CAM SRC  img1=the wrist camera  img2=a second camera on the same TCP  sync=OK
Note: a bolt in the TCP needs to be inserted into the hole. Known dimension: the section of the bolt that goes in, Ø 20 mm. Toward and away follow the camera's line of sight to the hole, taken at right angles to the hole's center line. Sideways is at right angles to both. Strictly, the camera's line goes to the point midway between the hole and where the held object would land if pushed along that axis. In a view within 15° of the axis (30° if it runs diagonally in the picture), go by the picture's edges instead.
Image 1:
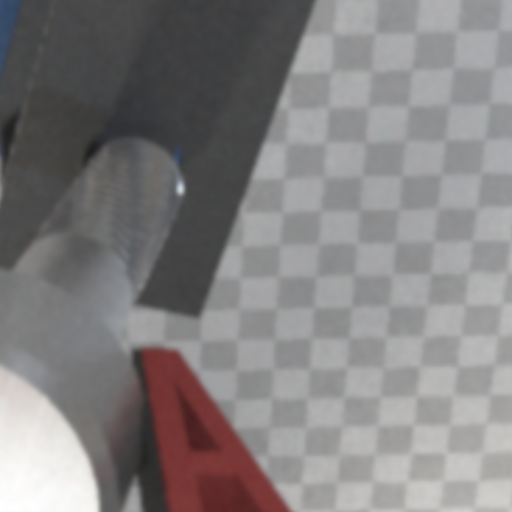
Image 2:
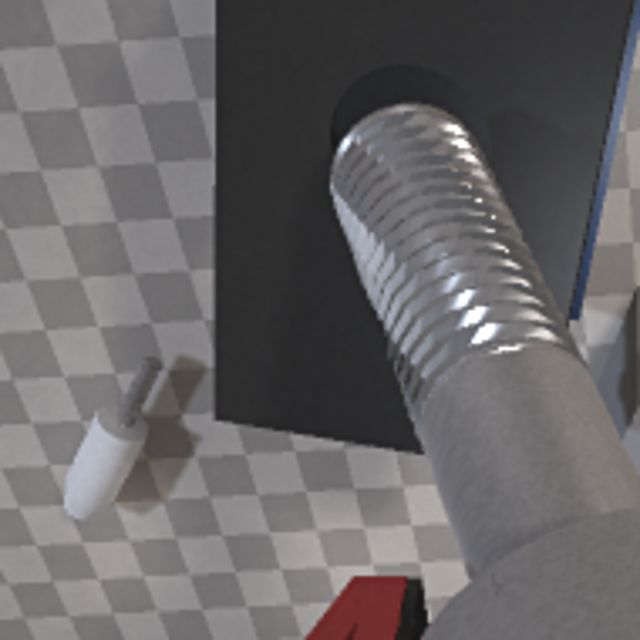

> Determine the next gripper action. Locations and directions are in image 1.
Tilt the bolt's rear end 16° to the right and 13° further from the camera, pivoting on its tip. Then slide it straight in.
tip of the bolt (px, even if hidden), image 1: (135,181)
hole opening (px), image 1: (132,165)
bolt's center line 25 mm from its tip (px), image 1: (107,230)
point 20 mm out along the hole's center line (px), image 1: (143,219)
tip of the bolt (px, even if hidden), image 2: (405,171)
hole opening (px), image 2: (411,146)
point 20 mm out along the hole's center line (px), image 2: (391,213)
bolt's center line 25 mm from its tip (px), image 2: (454,286)
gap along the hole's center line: 6.9 mm
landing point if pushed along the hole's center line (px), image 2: (412,149)
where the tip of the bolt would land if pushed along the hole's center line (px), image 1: (132,163)
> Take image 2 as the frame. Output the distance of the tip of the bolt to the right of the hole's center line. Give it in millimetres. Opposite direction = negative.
0.2
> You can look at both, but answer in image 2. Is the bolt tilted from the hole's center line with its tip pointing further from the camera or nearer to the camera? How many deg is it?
nearer, 1°
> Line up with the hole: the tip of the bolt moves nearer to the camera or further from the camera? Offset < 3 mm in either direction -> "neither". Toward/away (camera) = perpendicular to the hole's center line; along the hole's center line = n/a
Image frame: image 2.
neither
